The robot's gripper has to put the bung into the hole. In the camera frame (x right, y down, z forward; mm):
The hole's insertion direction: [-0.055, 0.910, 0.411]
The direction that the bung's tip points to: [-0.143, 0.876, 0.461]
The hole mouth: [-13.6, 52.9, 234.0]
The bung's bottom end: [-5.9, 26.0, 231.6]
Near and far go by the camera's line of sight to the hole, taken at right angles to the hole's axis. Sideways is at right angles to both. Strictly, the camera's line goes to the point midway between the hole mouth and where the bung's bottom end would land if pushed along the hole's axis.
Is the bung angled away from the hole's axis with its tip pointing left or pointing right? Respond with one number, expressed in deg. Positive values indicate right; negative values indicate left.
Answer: -5.0

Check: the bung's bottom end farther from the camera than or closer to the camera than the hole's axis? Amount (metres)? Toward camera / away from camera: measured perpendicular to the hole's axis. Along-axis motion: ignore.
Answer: 0.0088 m farther

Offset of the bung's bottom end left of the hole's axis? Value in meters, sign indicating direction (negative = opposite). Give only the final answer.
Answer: -0.0064

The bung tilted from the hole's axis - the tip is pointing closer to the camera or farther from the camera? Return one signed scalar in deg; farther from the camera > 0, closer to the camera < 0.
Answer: 3.4
